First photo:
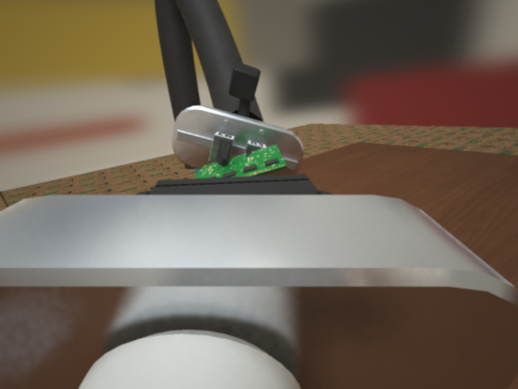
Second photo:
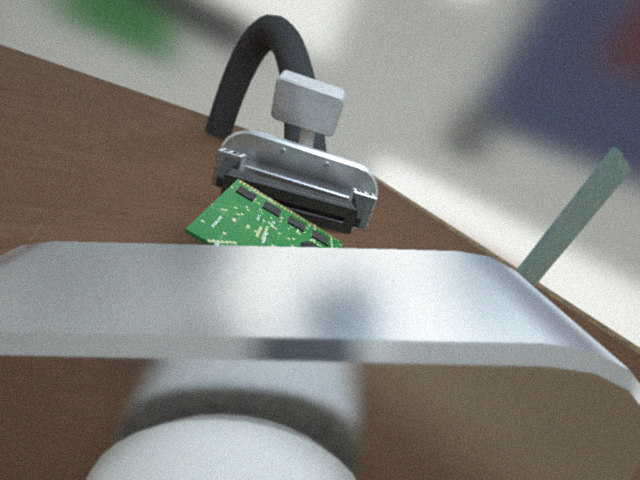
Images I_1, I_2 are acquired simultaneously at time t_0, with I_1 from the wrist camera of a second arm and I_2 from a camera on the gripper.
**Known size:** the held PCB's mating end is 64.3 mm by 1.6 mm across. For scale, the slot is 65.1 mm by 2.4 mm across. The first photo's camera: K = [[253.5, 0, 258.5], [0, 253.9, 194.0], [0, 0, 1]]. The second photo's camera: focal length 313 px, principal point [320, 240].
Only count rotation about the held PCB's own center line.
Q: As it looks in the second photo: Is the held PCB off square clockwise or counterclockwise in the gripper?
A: clockwise

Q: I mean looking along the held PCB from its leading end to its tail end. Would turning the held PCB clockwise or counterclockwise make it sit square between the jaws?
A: clockwise

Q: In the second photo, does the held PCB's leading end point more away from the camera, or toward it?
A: away

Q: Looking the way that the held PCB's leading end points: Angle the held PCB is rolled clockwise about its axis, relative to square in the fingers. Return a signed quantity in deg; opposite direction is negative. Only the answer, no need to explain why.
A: 31
